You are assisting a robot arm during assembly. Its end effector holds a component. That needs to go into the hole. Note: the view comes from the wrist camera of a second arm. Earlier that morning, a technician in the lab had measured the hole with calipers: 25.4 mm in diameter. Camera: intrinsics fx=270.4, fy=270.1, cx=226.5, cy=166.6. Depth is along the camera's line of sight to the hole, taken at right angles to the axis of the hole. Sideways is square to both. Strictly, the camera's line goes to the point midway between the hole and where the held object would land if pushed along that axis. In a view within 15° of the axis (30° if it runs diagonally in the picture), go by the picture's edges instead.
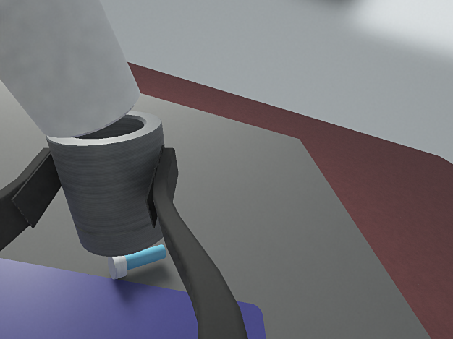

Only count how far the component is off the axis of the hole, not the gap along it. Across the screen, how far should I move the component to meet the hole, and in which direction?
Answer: 3 mm to the right

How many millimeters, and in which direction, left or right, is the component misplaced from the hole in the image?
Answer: 3 mm, left

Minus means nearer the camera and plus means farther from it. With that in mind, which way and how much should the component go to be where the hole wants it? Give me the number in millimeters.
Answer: +33 mm

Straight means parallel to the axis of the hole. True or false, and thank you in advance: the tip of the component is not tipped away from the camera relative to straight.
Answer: False

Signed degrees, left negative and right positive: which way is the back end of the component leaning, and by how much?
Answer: -16°

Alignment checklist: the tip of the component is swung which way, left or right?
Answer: right
